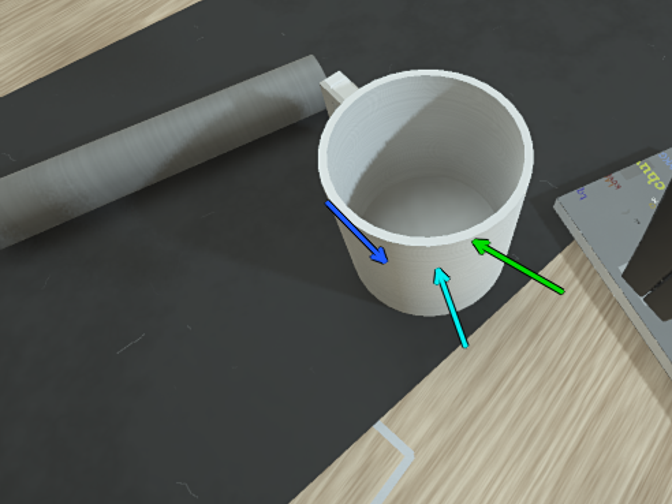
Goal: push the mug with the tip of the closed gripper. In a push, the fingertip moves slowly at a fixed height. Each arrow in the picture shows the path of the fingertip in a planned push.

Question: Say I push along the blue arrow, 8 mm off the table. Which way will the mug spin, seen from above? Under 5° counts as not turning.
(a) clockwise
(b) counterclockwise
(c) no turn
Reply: b
